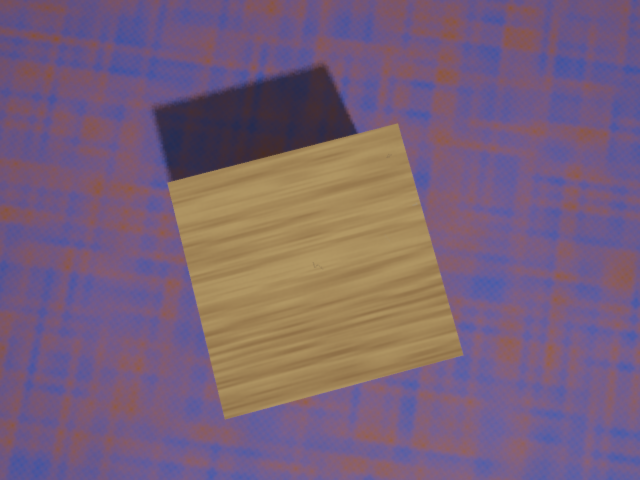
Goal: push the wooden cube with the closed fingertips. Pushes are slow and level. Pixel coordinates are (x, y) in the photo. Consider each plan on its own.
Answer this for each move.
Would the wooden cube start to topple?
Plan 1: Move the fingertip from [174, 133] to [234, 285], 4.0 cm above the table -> No.
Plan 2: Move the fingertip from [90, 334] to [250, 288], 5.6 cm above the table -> No.
